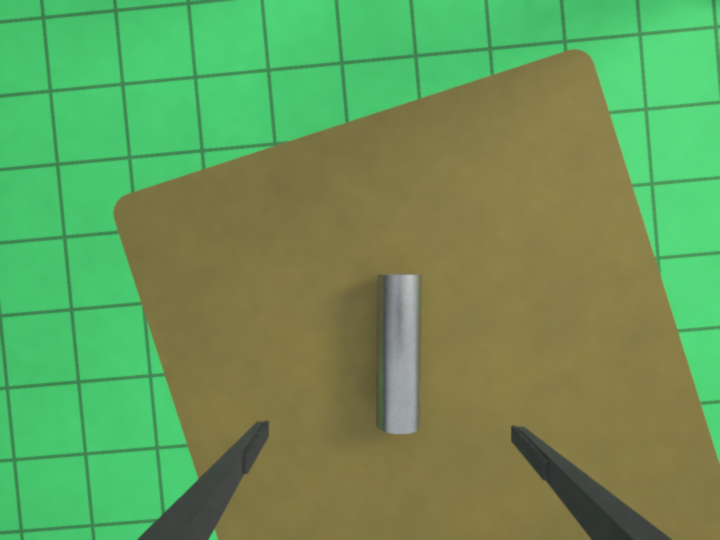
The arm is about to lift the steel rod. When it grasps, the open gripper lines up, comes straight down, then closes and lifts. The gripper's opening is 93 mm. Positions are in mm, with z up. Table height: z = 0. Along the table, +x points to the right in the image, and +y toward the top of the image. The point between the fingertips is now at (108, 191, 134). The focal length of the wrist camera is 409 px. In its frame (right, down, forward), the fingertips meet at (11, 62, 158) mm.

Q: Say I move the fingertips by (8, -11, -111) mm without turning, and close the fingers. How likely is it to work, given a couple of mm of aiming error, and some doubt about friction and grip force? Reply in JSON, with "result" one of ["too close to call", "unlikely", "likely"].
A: {"result": "too close to call"}

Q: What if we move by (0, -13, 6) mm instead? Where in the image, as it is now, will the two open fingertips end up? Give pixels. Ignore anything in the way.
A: (265, 469) and (515, 475)

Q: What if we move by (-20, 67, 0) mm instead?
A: (218, 255) and (459, 258)

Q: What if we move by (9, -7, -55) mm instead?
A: (312, 399) and (491, 403)

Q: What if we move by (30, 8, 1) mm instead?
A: (346, 409) and (590, 414)
